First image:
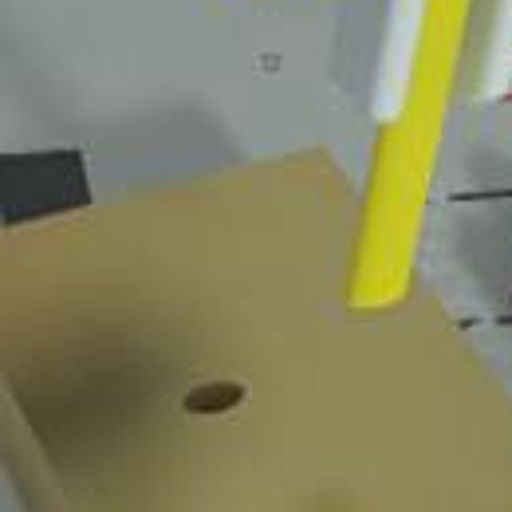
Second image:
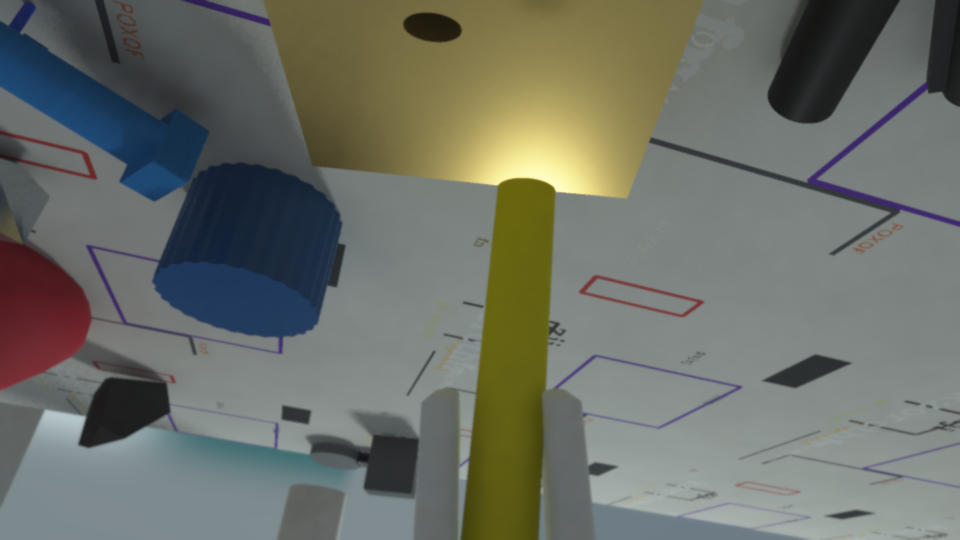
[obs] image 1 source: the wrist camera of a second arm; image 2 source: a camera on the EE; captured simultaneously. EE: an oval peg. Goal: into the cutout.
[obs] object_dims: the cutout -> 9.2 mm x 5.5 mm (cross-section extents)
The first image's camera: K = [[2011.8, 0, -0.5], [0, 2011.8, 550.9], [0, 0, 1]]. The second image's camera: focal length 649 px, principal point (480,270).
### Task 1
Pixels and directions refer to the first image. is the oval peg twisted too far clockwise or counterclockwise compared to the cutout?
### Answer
counterclockwise
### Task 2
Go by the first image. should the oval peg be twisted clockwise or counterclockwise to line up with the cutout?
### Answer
clockwise
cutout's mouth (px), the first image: (213,398)
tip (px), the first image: (374,295)
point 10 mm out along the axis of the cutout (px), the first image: (220,347)
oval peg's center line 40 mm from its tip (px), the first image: (426,41)
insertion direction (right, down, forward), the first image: [0.00, 0.63, 0.78]
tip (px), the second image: (526,185)
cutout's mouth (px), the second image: (432,27)
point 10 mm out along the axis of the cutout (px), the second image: (423,73)
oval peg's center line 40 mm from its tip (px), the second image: (506,455)
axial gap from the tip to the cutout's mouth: 22 mm
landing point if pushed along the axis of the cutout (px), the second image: (535,81)
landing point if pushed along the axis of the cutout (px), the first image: (351,409)
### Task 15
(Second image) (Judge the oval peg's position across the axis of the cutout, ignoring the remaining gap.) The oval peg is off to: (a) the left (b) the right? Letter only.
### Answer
b
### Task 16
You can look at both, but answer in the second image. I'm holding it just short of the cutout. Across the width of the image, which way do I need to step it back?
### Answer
To the left.
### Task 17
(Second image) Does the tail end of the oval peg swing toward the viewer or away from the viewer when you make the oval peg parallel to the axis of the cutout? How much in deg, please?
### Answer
0°
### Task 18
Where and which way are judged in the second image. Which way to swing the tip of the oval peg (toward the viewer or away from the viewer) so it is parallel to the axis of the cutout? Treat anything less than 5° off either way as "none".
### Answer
none
